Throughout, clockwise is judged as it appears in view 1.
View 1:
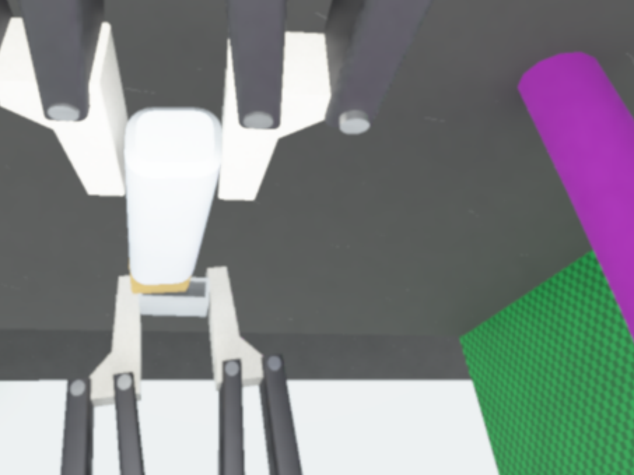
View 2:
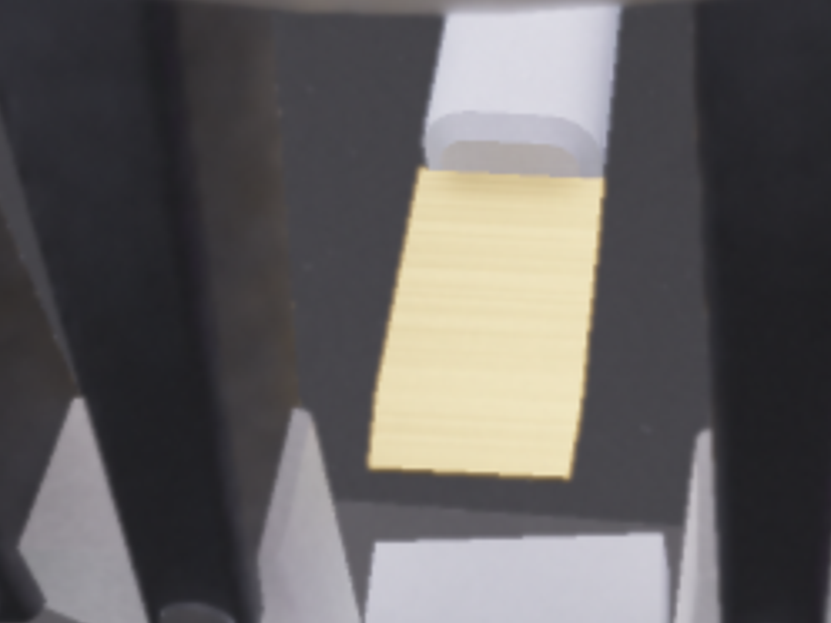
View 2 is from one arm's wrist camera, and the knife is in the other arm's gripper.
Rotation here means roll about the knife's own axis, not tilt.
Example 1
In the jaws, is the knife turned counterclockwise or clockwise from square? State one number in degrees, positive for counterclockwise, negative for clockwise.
+5
